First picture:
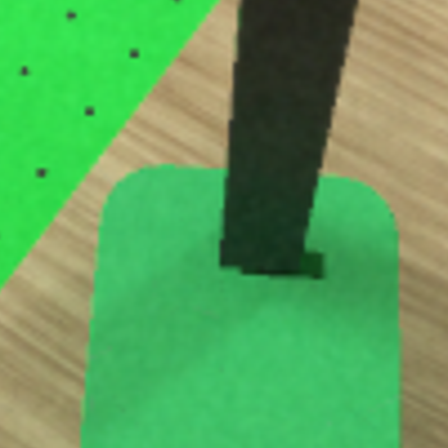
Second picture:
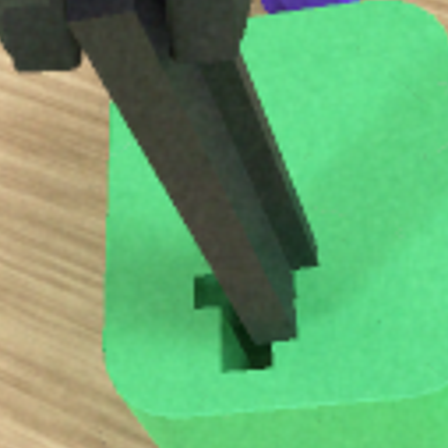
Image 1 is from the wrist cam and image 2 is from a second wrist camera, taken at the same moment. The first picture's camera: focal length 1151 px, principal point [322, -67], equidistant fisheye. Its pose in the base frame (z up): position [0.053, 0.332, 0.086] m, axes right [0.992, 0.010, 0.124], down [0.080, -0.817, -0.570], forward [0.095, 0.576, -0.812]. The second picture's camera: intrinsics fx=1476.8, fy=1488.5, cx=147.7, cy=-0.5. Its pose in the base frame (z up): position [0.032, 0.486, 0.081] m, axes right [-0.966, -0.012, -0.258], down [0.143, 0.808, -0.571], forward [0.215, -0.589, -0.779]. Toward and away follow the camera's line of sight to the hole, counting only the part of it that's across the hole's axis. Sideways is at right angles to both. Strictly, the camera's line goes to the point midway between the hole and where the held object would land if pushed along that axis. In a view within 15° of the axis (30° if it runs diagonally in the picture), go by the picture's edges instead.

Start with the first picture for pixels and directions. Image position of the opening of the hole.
[283, 238]
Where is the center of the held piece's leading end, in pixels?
[258, 234]
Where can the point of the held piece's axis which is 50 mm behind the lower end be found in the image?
[280, 78]
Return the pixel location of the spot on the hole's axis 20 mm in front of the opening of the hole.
[295, 197]
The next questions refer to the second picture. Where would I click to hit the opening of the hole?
[245, 319]
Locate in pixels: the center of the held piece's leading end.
[272, 293]
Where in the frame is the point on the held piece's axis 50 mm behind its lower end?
[192, 136]
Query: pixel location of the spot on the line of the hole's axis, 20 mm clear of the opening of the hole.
[212, 255]
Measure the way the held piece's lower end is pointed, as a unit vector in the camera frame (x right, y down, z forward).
[0.24, 0.50, 0.83]
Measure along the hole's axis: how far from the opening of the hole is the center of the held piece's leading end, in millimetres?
4.5 mm
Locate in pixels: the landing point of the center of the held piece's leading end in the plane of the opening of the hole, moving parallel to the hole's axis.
[278, 307]
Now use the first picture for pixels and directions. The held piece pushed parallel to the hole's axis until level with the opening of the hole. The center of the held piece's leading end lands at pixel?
[256, 243]
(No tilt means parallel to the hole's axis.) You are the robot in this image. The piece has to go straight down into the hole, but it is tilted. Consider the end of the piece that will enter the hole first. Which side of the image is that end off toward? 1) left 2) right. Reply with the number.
2
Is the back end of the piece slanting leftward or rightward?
It slants leftward.
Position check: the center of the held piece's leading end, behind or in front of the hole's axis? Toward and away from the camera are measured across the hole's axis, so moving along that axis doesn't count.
in front
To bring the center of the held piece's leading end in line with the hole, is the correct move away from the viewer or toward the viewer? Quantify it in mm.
away, 2.1 mm
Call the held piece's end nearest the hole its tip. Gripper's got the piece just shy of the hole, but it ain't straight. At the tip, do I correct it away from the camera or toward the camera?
Away
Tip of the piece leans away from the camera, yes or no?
No
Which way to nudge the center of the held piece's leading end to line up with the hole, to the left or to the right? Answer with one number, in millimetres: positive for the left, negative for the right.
-4.3
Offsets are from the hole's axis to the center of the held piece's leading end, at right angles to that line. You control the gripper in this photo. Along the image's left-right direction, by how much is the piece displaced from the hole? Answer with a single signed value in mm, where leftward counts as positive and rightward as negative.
+4.3 mm
